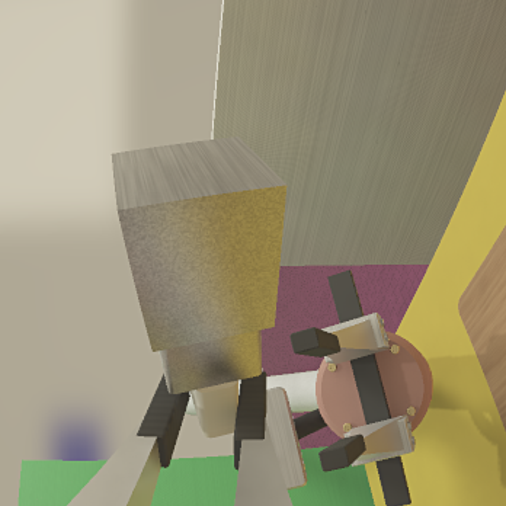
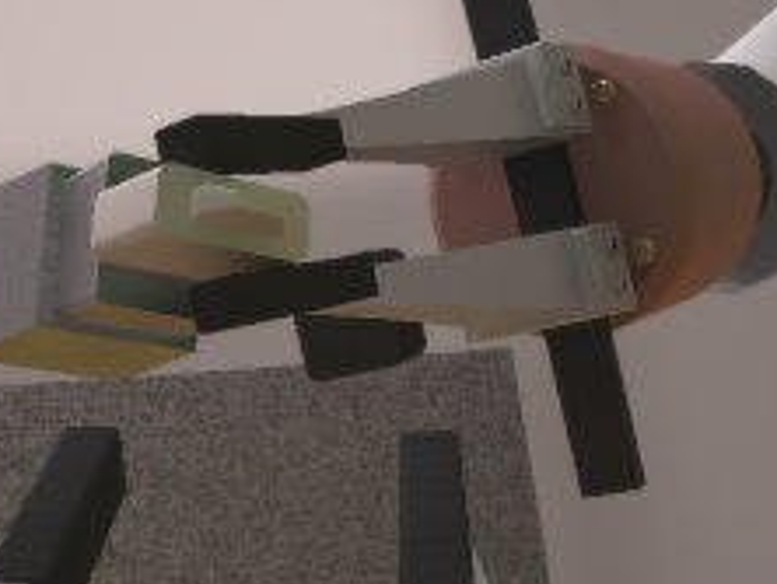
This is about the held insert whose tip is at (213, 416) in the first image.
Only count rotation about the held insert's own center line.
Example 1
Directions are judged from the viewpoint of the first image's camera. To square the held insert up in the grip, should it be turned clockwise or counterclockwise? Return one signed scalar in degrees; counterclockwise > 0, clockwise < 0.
-18.8
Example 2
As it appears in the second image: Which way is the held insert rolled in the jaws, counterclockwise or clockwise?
clockwise
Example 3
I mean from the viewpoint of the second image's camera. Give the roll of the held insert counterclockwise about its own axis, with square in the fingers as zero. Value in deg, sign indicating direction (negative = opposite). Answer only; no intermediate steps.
-18.8
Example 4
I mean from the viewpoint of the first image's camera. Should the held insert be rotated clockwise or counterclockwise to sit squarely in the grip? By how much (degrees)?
18.8 deg clockwise
